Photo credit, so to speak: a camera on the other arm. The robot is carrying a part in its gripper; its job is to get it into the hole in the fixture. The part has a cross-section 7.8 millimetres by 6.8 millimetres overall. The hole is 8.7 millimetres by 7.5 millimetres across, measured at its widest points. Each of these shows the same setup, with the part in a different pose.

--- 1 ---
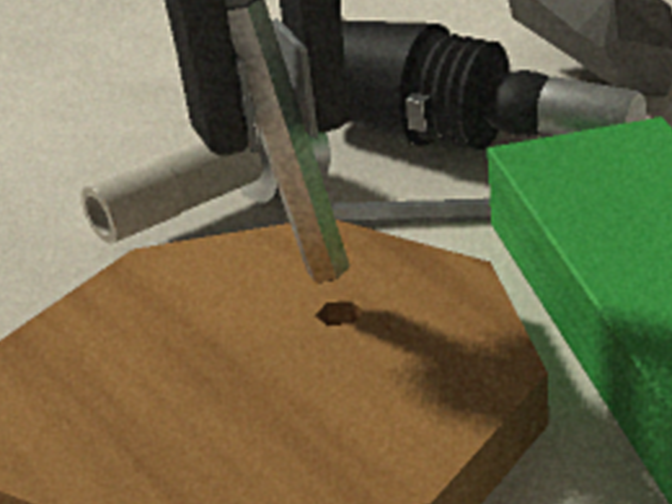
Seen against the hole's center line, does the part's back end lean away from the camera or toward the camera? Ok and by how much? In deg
Toward, 3°
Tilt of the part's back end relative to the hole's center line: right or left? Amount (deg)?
Left, 9°
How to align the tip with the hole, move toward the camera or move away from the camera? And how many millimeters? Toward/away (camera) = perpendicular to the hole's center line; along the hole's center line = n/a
Toward, 1.5 mm
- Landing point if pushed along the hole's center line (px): [334, 309]

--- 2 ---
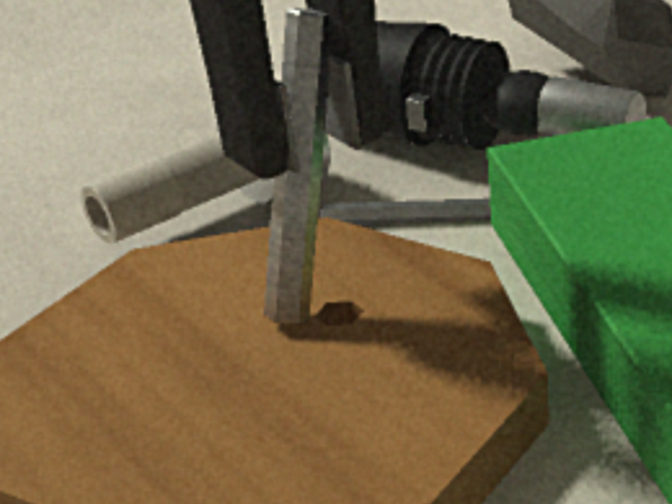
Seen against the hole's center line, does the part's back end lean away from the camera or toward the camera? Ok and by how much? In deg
Away, 17°
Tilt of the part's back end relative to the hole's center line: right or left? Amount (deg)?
Right, 12°
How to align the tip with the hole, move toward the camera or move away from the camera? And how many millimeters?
Away, 1.6 mm
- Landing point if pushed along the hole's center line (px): [287, 325]

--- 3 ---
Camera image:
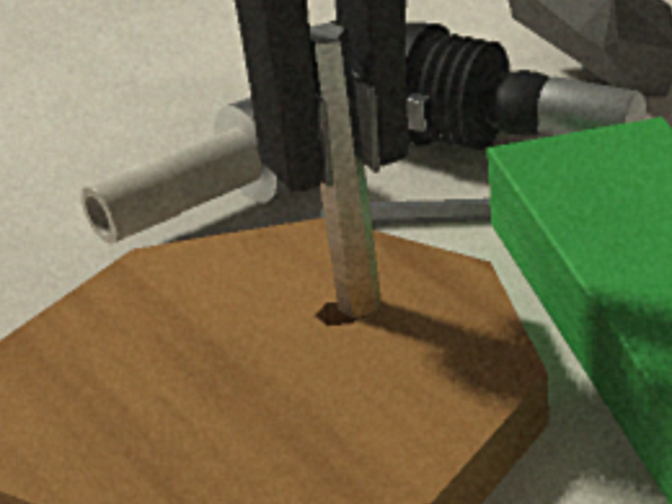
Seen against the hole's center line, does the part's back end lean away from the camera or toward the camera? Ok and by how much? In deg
Toward, 2°
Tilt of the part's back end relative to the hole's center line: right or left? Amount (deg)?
Left, 1°
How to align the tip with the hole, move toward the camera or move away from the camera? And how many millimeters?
Toward, 0.8 mm
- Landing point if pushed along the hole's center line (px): [360, 308]

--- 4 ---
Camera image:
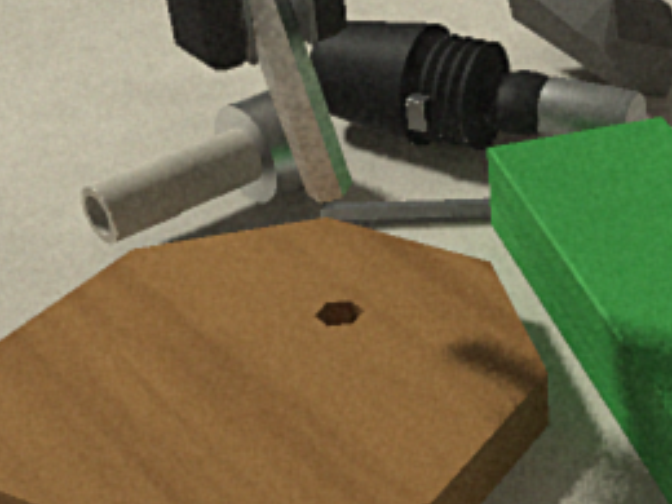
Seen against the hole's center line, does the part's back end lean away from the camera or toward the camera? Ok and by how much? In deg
Toward, 6°
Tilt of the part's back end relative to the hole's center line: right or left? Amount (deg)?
Left, 10°
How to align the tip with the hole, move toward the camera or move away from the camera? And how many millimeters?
Away, 0.6 mm
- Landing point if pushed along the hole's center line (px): [346, 314]
